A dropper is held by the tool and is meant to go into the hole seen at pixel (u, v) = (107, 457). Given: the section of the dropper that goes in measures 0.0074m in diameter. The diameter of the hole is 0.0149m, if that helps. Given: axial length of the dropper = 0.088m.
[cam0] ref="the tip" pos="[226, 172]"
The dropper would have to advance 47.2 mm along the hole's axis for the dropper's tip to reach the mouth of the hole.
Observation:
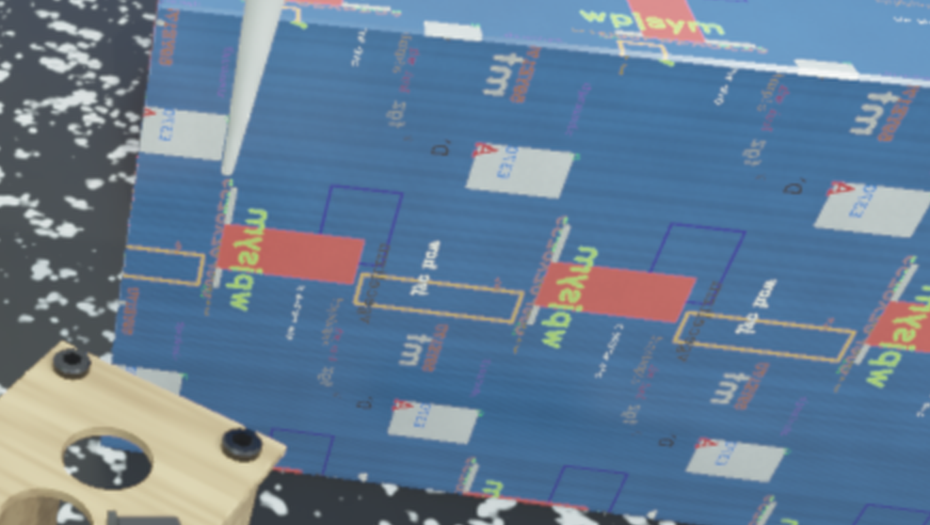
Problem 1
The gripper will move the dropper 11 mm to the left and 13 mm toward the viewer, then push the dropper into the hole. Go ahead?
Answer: Yes. It's already straight, so go ahead.

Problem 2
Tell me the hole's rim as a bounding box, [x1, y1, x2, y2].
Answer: [60, 426, 153, 490]

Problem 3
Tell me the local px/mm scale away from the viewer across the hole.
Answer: 4.3

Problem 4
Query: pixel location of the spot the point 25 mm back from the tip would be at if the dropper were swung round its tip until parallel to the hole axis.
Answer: [257, 8]

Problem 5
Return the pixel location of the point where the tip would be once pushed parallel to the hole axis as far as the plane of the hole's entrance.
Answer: [181, 417]
